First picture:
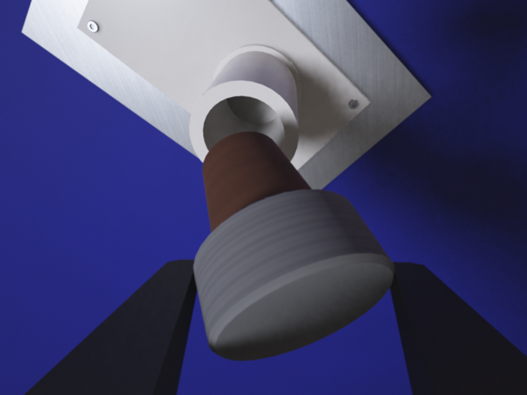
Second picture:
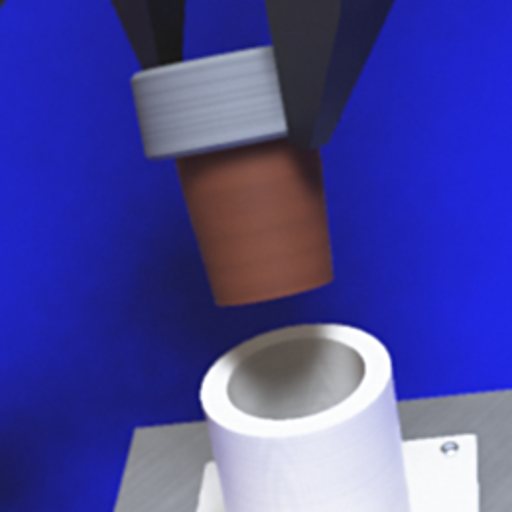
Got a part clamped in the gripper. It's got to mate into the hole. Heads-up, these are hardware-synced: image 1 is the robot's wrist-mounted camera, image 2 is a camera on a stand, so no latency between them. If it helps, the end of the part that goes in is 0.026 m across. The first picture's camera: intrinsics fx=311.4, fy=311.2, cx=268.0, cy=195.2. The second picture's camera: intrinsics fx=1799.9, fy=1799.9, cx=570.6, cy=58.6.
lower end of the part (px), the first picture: (242, 165)
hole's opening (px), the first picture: (243, 136)
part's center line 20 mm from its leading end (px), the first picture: (265, 219)
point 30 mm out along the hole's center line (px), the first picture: (228, 188)
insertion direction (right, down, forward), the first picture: [0.06, -0.57, 0.82]
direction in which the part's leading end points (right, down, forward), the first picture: [-0.33, -0.70, 0.64]
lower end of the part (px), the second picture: (275, 291)
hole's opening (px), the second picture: (296, 377)
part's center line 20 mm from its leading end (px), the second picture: (254, 185)
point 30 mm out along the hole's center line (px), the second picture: (272, 241)
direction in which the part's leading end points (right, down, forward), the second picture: [0.19, 0.98, 0.01]
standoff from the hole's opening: 18.5 mm
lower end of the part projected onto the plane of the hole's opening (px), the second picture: (290, 374)
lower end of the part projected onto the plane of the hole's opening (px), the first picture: (249, 136)
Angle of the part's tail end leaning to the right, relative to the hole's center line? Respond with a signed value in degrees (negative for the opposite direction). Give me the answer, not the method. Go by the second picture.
-1
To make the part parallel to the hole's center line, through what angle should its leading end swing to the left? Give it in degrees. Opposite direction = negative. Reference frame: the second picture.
1
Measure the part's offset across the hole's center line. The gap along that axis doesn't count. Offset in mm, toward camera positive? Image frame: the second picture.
-1.6 mm
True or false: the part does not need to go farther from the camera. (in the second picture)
True
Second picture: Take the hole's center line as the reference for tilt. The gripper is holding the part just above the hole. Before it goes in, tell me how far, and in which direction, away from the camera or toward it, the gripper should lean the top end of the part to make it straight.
25 degrees, toward the camera
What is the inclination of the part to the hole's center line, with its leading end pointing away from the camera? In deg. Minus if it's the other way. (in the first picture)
-5
